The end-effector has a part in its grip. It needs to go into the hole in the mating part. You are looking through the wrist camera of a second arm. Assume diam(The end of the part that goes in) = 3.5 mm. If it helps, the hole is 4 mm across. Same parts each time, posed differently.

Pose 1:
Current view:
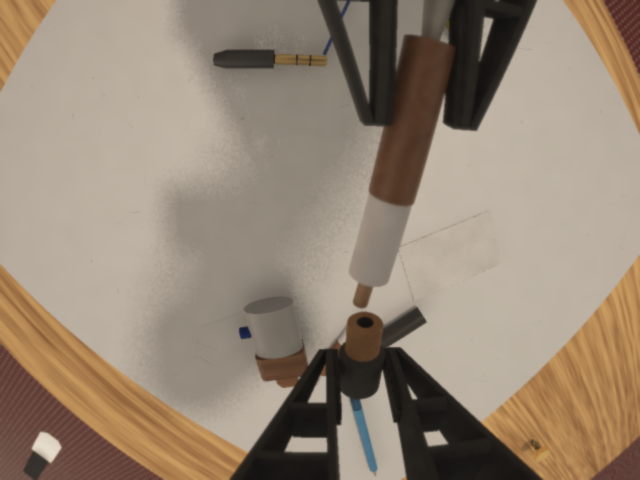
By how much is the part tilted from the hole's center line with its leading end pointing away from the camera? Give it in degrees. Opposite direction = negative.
-2.1

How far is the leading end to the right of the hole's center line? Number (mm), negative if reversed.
-1.6

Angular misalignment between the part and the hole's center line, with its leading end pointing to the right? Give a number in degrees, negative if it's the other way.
-10.0
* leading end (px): x=360, y=303
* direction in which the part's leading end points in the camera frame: [-0.18, 0.87, 0.47]

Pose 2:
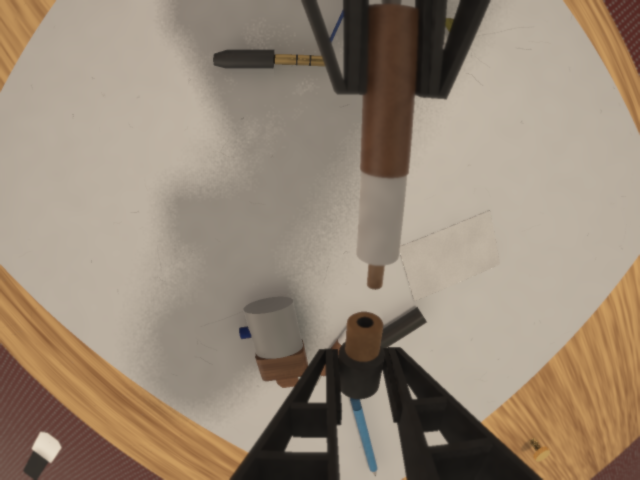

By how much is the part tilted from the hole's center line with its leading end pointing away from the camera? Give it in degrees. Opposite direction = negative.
0.0

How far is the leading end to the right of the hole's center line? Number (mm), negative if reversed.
1.2

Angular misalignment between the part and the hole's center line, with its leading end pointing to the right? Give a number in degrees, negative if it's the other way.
0.0
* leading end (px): x=374, y=285
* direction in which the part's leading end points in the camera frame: [0.00, 0.88, 0.48]

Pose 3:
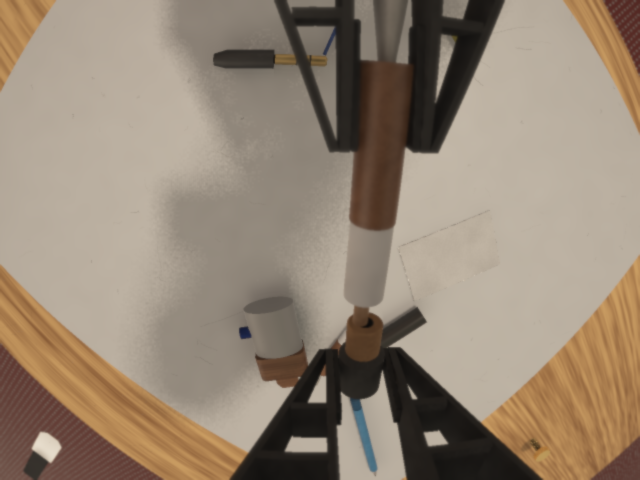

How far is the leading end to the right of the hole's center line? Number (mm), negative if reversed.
-1.2

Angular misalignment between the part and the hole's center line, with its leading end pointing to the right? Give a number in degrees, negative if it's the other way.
-1.9
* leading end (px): x=359, y=321
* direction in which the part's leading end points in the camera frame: [-0.03, 0.87, 0.49]

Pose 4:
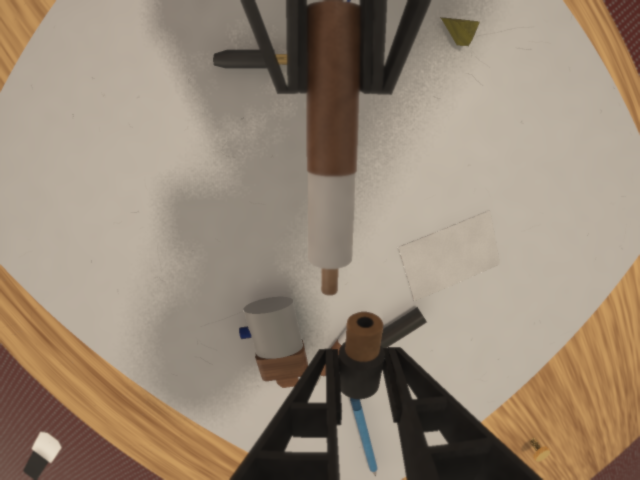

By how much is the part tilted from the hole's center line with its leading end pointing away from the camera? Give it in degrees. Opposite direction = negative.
-3.6

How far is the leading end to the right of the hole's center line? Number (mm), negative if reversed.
-8.3

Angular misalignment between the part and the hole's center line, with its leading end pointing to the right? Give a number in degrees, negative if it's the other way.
0.0
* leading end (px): x=329, y=291
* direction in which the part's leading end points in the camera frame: [-0.01, 0.90, 0.43]

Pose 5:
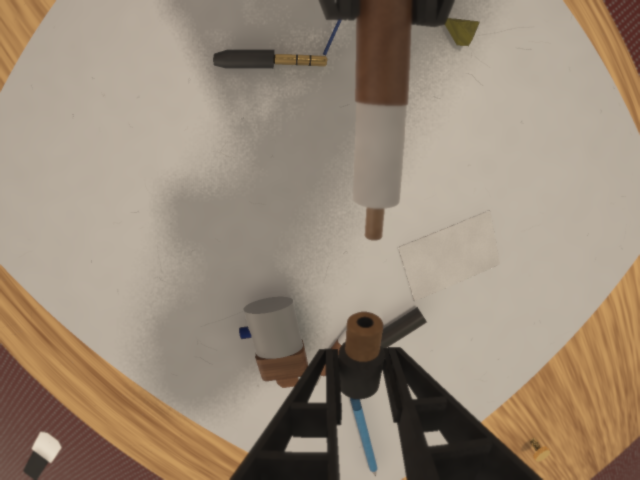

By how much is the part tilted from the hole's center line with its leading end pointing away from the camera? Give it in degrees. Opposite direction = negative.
0.1

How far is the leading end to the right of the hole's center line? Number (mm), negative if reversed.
0.1

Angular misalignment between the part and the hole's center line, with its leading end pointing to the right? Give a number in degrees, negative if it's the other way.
0.1
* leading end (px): x=373, y=236
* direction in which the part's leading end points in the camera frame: [0.00, 0.87, 0.48]

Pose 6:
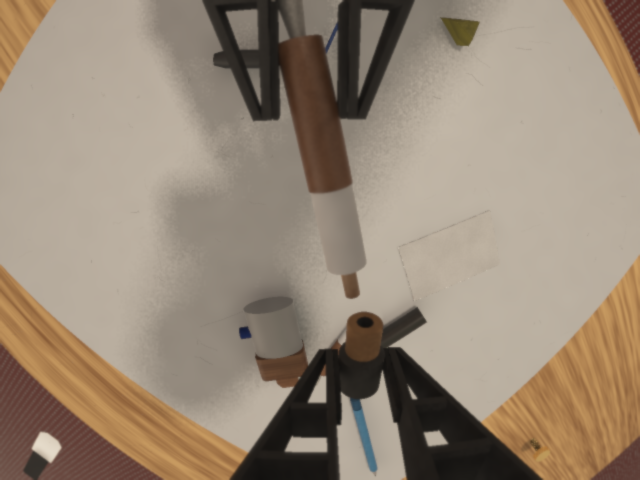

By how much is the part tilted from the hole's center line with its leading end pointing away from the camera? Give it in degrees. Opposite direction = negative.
-4.1

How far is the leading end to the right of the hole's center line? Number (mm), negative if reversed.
-3.4

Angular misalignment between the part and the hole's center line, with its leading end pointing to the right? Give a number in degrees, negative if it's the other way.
12.7
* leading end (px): x=352, y=294
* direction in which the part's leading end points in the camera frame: [0.21, 0.90, 0.38]

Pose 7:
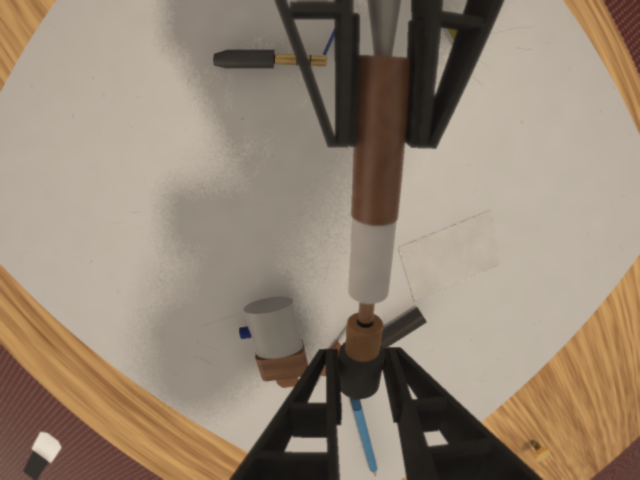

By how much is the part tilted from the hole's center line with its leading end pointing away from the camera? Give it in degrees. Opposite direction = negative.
0.0

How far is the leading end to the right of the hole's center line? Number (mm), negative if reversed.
0.0

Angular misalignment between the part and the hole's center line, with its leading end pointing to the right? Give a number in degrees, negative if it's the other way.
0.0
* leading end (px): x=365, y=318
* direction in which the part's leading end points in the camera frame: [0.00, 0.88, 0.48]

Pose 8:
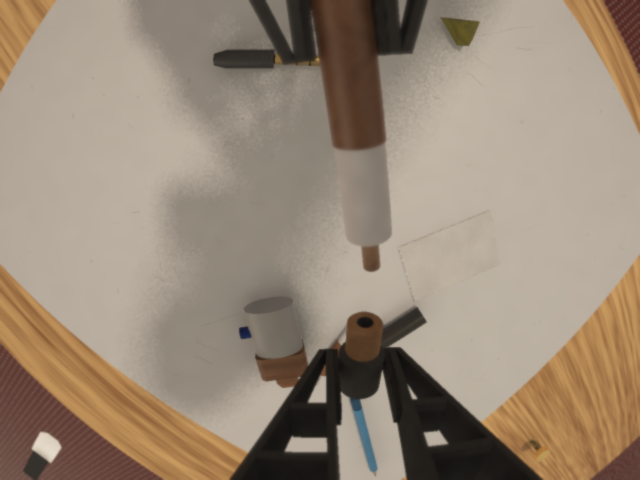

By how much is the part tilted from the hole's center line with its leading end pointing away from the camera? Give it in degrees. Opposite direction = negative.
4.7

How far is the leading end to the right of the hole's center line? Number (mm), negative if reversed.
0.3

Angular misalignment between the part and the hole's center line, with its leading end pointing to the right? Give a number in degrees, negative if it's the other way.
8.0
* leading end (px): x=371, y=266
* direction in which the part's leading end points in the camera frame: [0.15, 0.84, 0.53]
